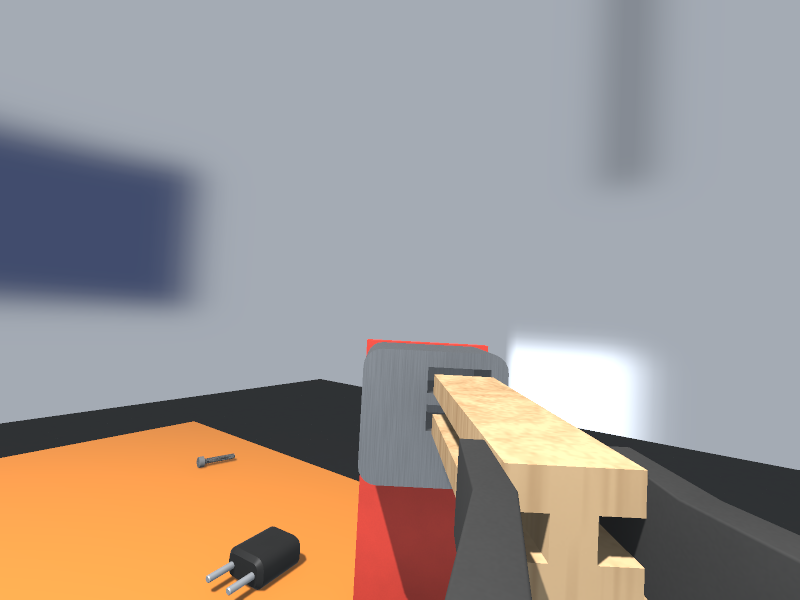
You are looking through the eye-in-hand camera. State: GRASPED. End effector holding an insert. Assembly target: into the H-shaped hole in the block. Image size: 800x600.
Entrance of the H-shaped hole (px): [458, 400]
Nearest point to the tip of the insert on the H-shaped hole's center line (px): [462, 405]
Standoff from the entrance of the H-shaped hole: 10.4 mm
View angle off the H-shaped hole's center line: 15°
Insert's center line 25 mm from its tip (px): [473, 418]
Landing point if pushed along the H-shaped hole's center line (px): [458, 400]
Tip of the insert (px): [462, 405]
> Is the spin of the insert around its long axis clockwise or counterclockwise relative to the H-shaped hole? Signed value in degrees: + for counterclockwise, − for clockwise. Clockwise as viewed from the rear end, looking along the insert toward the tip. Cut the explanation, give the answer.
0
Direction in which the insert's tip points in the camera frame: [-0.01, 0.03, 1.00]
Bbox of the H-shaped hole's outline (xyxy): [425, 367, 491, 434]
